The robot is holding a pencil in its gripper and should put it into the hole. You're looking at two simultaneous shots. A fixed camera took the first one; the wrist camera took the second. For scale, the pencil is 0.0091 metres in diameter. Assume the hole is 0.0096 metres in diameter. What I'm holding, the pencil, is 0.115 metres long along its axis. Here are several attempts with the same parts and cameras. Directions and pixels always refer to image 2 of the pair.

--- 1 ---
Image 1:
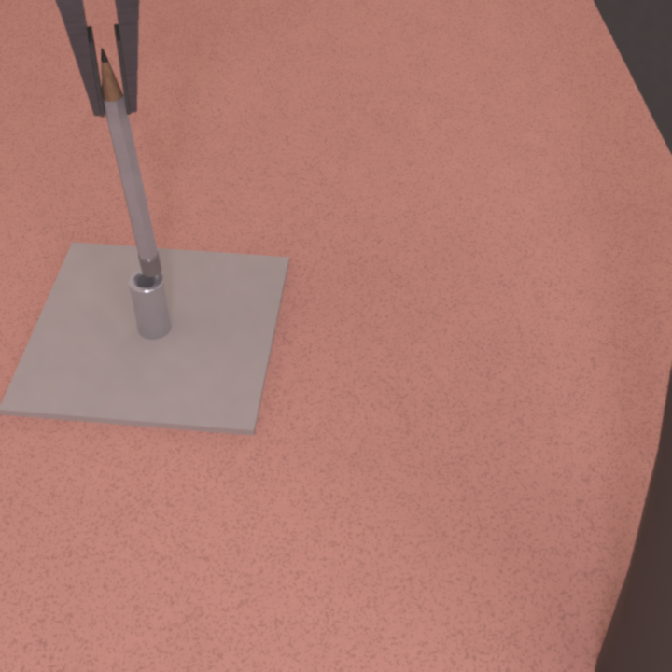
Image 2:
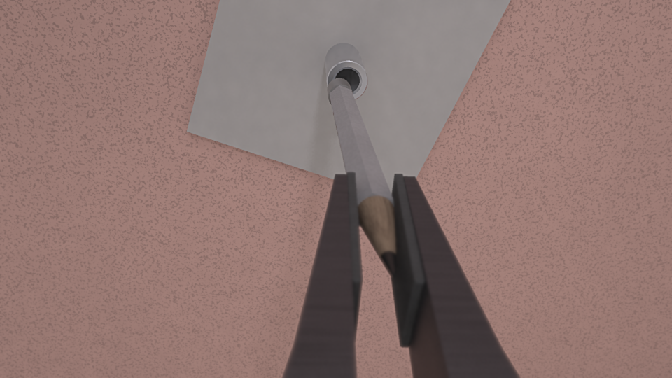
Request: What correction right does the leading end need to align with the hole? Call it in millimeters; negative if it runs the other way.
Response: 4

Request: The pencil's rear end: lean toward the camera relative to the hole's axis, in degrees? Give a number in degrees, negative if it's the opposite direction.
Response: 2

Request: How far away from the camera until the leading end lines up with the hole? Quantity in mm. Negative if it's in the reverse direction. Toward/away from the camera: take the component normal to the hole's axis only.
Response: -2

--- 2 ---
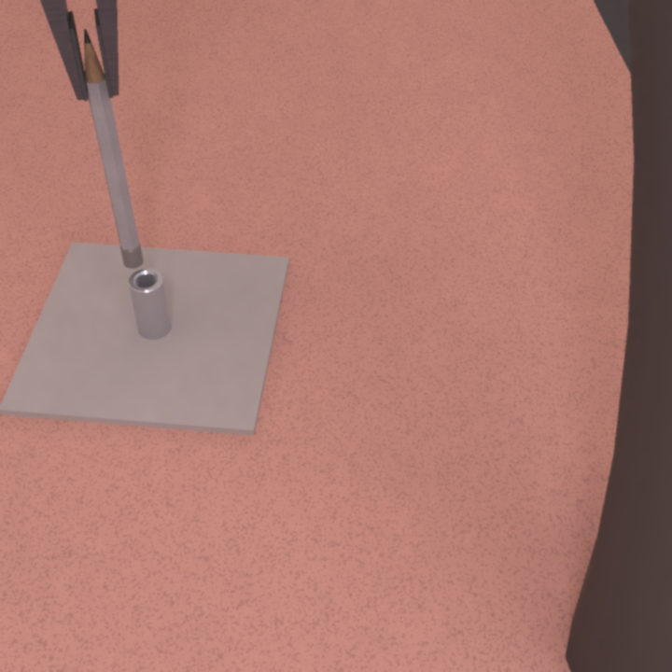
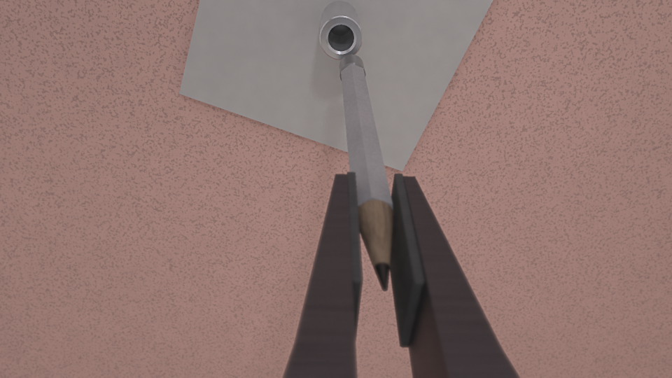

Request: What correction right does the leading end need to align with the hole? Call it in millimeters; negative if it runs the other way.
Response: -3

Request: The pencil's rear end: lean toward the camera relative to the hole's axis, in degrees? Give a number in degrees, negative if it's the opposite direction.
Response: -1

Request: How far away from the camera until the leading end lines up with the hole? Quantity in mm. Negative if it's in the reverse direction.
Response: -10

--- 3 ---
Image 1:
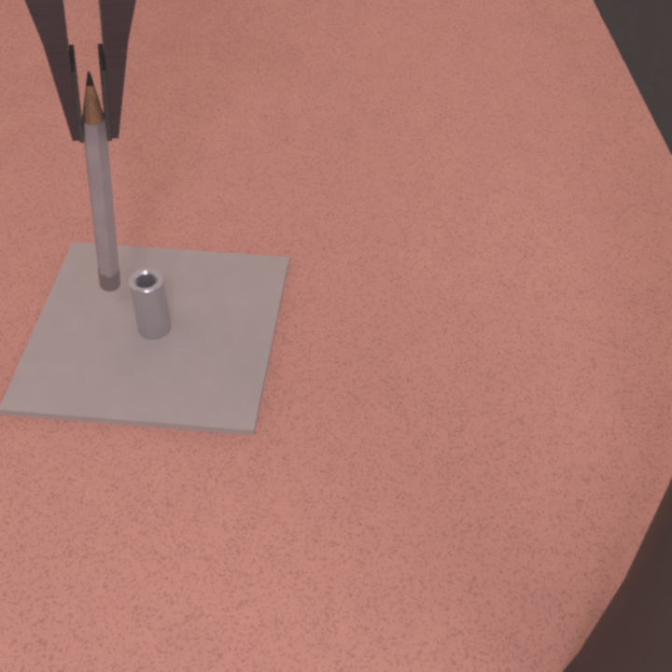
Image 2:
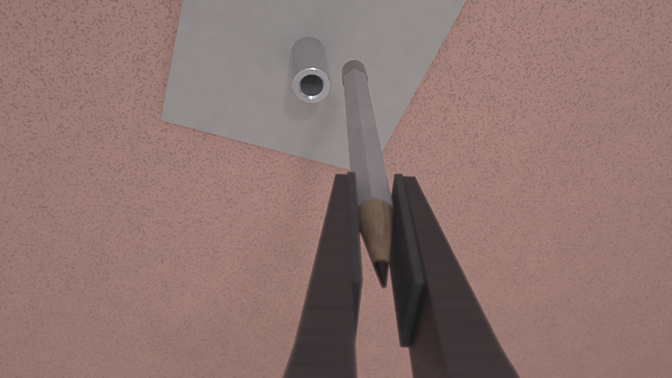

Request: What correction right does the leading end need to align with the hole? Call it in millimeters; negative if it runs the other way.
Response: -17

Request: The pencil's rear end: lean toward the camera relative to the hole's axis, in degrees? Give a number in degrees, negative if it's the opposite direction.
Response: 10

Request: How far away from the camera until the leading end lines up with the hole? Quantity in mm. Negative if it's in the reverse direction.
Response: 9

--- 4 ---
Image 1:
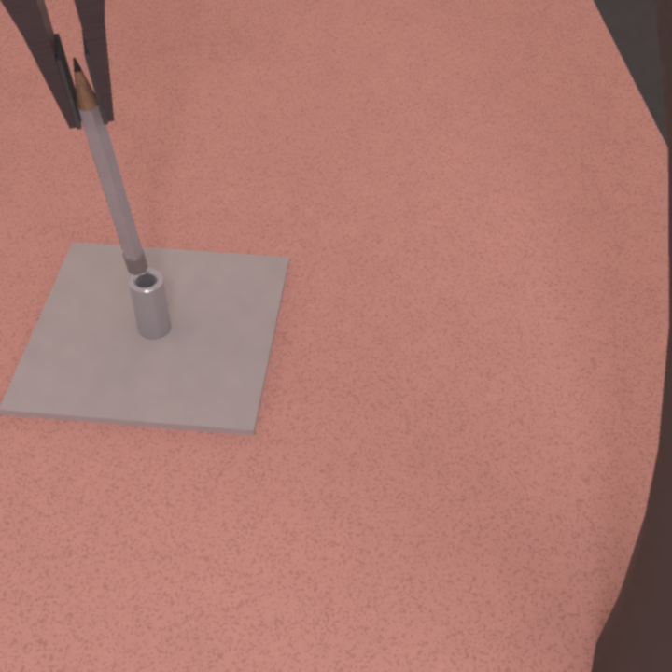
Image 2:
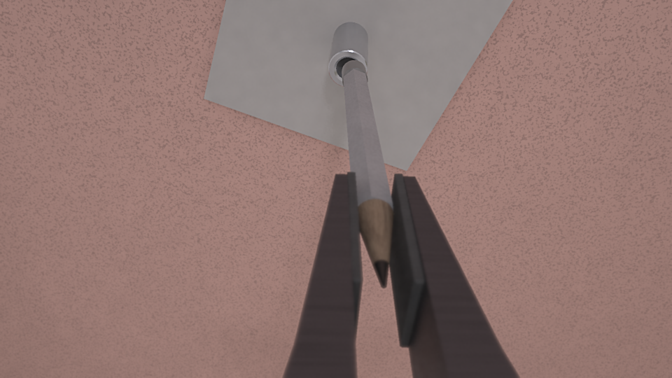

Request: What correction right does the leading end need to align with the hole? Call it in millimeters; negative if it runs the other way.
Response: -2

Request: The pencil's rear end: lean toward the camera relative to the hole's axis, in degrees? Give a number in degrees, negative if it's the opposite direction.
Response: 8

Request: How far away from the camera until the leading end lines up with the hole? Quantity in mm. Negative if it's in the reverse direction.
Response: 5

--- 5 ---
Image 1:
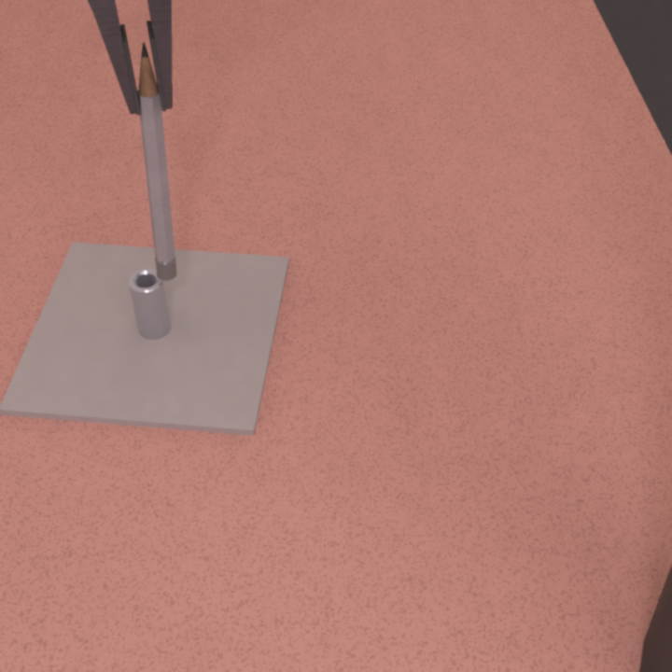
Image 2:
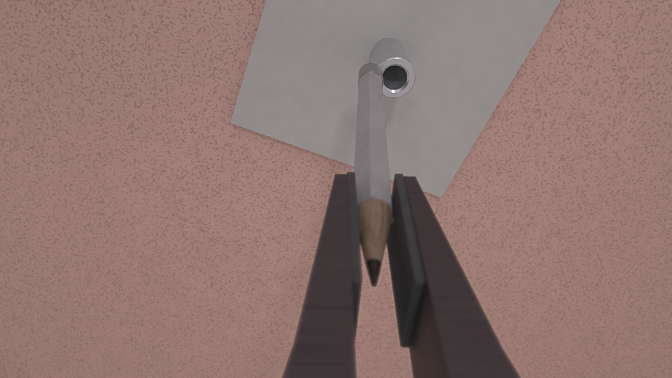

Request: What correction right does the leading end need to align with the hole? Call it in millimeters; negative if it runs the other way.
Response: 9

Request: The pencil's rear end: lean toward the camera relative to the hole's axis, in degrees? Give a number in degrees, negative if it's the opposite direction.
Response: 1

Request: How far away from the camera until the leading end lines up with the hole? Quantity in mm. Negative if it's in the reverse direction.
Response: 5
